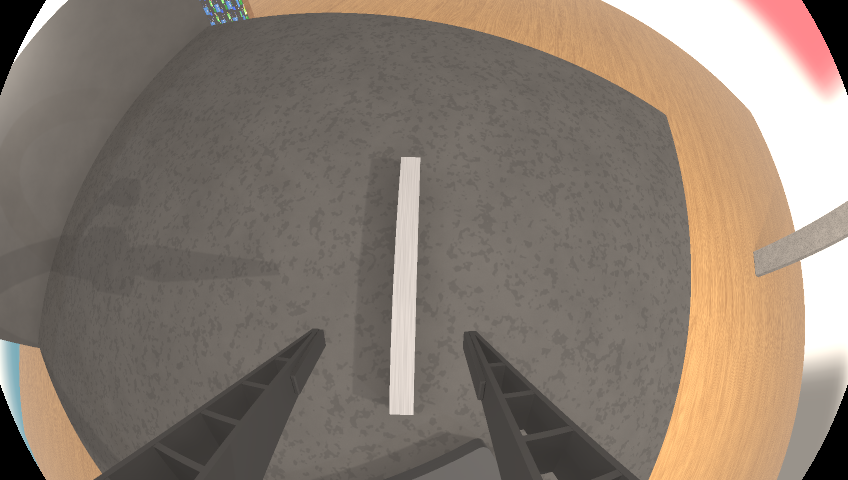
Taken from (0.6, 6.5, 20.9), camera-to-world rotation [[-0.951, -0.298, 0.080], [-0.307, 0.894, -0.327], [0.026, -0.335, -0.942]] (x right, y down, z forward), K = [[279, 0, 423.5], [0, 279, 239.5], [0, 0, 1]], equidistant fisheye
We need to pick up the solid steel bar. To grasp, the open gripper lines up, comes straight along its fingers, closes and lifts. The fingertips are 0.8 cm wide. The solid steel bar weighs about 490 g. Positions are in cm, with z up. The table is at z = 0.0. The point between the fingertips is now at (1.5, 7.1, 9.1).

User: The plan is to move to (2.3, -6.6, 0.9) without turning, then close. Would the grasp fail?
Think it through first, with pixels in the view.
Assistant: Open fingertips: (412, 174) and (480, 176)
Their height above the table: 0.9 cm
Way in: a finger hits the solid steel bar at (407, 178).
Answer: Yes.
